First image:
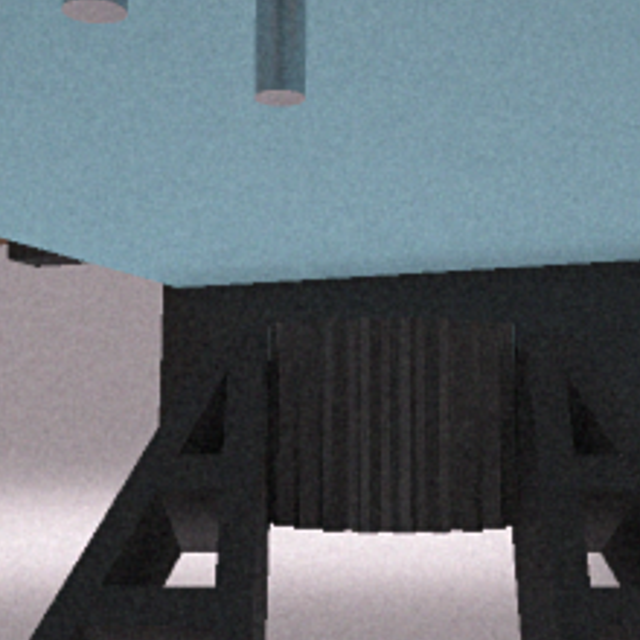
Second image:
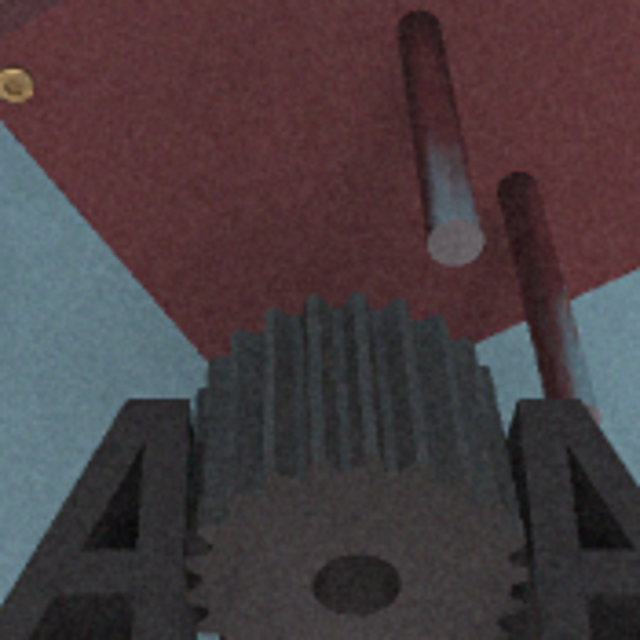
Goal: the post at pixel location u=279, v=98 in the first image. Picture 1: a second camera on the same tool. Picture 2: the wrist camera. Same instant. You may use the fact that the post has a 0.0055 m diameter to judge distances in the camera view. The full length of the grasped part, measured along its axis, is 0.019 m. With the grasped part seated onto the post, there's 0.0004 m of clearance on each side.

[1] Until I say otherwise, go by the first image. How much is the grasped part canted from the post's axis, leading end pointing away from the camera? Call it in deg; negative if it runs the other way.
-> -2

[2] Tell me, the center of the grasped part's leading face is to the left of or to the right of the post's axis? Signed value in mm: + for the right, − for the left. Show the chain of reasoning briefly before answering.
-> Leading end at (391, 328), post at (279, 98)
Gap along the axis ≈ 24.4 mm
Pushed straight on, it lands at (389, 97)
Its miss has a component of 109.1 px to the right
Scale that way ≈ 9.47 px/mm
Offset = 109.1 / 9.47 = 11.5 mm
Answer: 11.5
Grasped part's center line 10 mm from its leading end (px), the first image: (391, 428)
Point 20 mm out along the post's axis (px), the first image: (277, 285)
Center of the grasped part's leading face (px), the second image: (346, 415)
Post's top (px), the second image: (455, 242)
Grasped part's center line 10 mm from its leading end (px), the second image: (351, 499)
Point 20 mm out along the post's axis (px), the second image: (479, 377)
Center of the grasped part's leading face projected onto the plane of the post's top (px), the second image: (337, 245)
